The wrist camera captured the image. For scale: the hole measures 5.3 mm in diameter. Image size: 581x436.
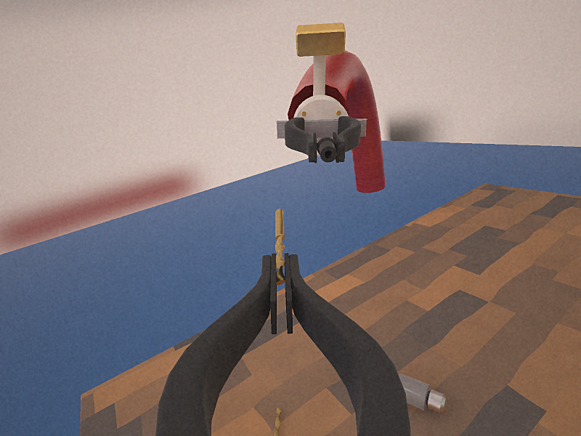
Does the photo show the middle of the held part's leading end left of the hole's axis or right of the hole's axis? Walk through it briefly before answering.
Leading end at x=279, y=212, hole at x=328, y=154
Gap along the axis ≈ 27.5 mm
Pushed straight in, it lands at x=282, y=195
Its miss has a component of 45.2 px left
Scale that way ≈ 1.46 px/mm
Offset = 45.2 / 1.46 = 31.0 mm
Final answer: left
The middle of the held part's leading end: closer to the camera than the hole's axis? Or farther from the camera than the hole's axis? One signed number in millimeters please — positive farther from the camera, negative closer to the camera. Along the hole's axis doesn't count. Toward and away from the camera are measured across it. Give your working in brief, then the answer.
Leading end at x=279, y=212, hole at x=328, y=154
Gap along the axis ≈ 27.5 mm
Pushed straight in, it lands at x=282, y=195
Its miss has a component of 41.6 px farther from the camera
Scale that way ≈ 1.4 px/mm
Offset = 41.6 / 1.4 = 29.7 mm
Final answer: 29.7
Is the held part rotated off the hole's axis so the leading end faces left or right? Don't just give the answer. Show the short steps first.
Leading end at x=279, y=212
50 mm back along its center line: x=280, y=261
If it were straight, that would be at x=271, y=255
The difference has a component of 8.3 px right
At about 2.05 px/mm, that's 8.3 / 2.05 = 4.0 mm
Its tail end leans asin(4.0 / 50) = 5° that way, so its leading end points left
Final answer: left
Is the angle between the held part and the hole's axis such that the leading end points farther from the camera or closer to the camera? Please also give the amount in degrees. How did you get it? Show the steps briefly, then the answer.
Leading end at x=279, y=212
50 mm back along its center line: x=280, y=261
If it were straight, that would be at x=271, y=255
The difference has a component of 5.8 px farther from the camera
At about 1.73 px/mm, that's 5.8 / 1.73 = 3.4 mm
Its tail end leans asin(3.4 / 50) = 4° that way, so its leading end points closer to the camera
Final answer: closer, 4°
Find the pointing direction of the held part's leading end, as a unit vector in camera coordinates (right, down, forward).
[-0.04, -0.50, 0.87]
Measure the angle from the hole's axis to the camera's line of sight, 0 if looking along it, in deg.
15°
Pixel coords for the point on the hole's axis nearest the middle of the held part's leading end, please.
x=331, y=166
